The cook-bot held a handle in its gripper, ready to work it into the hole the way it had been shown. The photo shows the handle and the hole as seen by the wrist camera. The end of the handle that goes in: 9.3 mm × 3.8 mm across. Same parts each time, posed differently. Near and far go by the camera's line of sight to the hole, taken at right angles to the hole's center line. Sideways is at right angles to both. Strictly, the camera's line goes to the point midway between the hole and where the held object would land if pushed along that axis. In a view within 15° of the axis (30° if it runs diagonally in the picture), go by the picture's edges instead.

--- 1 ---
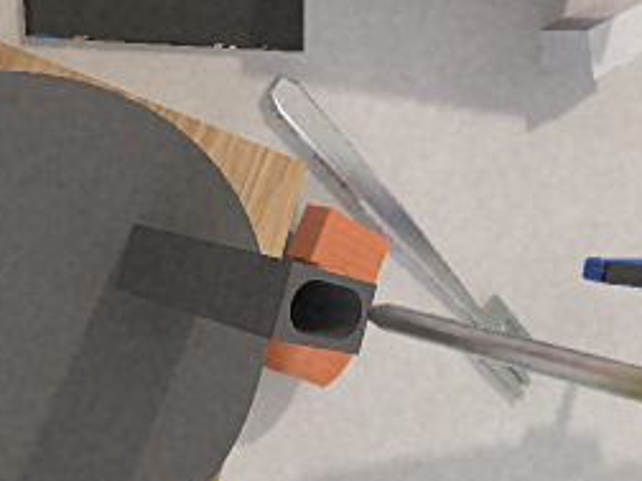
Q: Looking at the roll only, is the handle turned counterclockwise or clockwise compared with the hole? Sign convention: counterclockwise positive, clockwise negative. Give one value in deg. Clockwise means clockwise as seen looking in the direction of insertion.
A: 0
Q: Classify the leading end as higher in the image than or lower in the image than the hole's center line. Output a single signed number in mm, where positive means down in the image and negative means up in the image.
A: -1.4
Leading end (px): [381, 315]

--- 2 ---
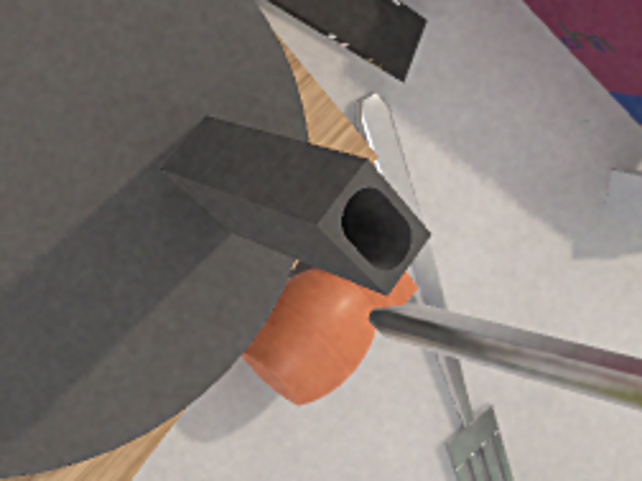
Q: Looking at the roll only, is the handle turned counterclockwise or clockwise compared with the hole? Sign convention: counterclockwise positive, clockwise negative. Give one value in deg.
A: 40
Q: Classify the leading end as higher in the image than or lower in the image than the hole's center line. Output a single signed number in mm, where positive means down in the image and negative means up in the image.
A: 10.3
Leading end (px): [384, 315]

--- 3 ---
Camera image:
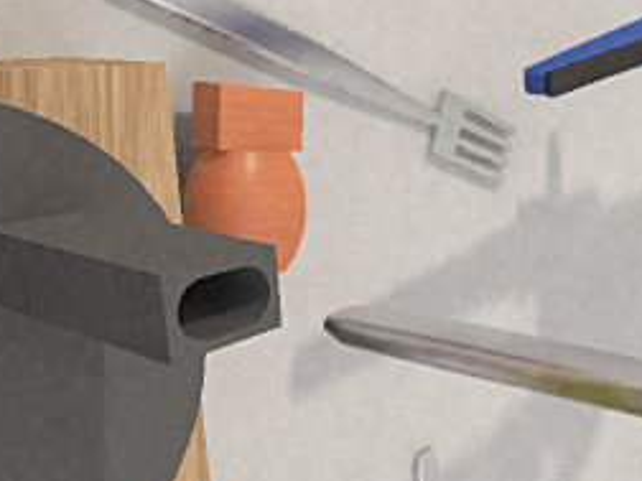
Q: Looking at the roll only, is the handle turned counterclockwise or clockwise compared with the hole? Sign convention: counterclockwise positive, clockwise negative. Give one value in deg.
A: 0
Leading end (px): [338, 319]

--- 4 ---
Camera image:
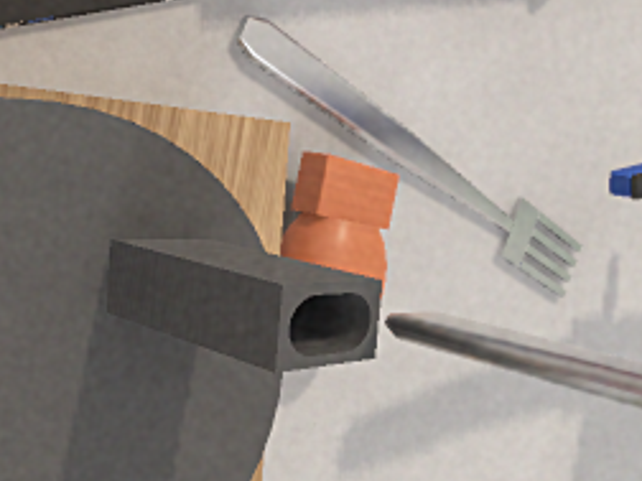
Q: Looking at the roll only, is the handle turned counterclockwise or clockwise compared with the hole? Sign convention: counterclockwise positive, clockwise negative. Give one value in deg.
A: -1
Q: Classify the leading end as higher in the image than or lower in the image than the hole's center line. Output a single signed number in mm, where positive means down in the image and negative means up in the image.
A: -2.9
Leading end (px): [400, 320]

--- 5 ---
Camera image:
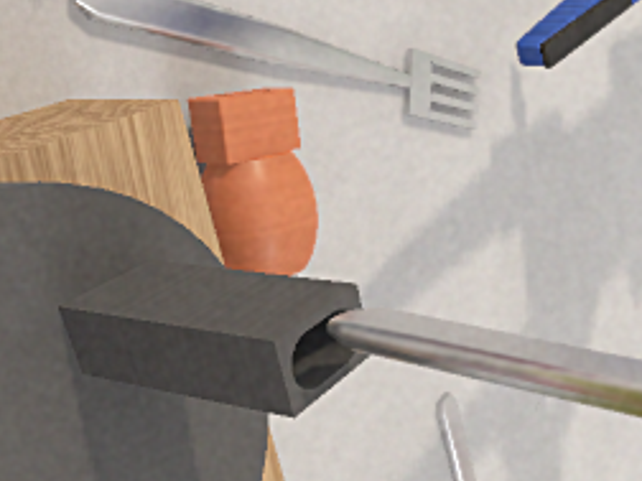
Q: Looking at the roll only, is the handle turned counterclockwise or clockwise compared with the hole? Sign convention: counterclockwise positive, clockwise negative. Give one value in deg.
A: -10
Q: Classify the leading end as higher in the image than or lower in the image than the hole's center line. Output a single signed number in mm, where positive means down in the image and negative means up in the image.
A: -3.5
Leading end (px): [341, 322]

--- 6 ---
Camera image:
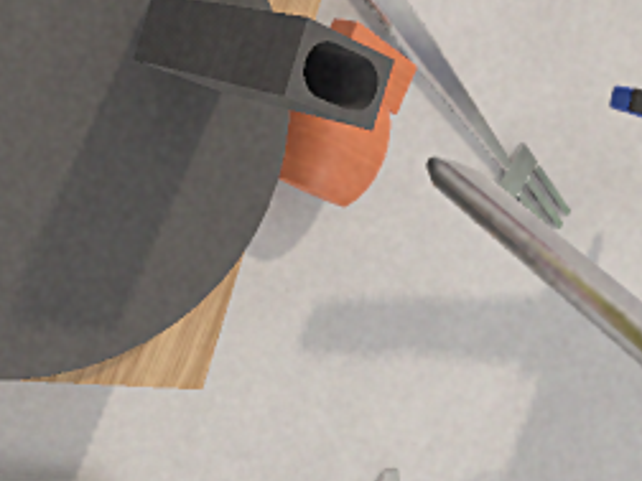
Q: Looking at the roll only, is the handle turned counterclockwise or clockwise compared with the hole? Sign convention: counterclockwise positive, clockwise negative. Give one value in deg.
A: 5
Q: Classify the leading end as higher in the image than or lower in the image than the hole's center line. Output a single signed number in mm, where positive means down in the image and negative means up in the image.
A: 8.5
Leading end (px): [442, 165]

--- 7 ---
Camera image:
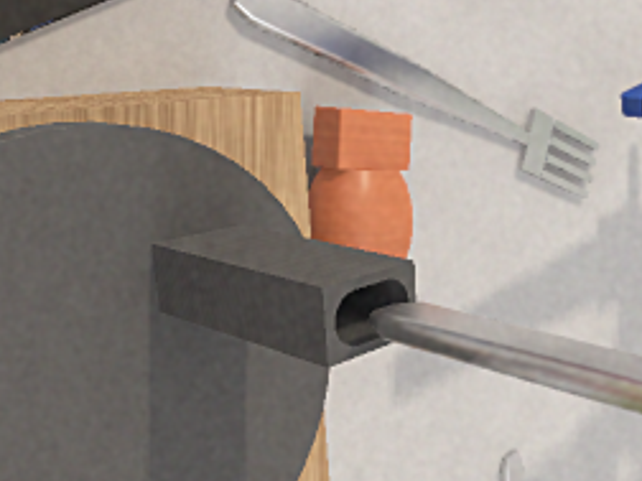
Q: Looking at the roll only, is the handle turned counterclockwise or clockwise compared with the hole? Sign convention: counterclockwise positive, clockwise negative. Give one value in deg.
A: 0
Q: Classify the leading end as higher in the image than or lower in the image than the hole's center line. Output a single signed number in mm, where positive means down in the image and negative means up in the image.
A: 0.0
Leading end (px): [384, 315]

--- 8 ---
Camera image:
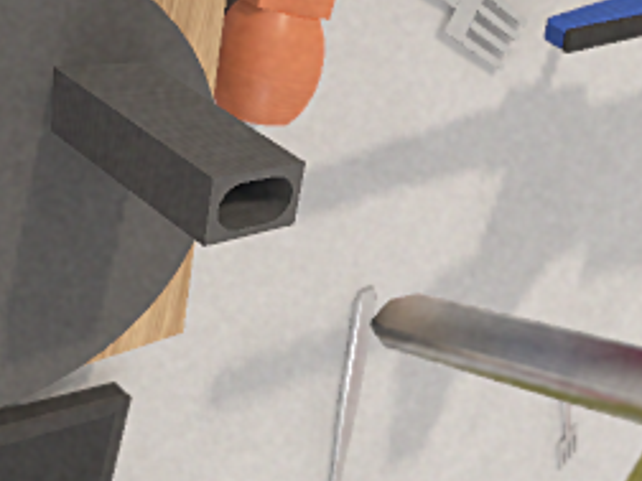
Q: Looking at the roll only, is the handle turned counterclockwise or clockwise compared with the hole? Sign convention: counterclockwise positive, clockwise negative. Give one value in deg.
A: 28
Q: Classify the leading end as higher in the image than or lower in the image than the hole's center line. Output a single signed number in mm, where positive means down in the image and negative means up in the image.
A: 2.5
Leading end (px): [384, 315]
